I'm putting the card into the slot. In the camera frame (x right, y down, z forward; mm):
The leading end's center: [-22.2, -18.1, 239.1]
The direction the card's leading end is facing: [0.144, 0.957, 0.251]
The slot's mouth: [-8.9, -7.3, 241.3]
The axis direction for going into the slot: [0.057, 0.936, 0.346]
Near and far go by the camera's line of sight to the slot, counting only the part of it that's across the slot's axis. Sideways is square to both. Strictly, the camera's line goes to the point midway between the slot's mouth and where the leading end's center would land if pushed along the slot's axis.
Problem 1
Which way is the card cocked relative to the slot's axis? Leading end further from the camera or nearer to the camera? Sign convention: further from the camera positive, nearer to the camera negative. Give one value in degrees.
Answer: -6.0
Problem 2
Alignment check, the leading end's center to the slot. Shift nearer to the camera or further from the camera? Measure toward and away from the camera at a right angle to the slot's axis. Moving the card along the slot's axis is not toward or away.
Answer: nearer
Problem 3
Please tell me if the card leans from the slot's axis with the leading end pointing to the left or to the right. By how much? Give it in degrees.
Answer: right, 4.5°
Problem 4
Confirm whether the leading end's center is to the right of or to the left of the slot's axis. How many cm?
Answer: left, 1.25 cm
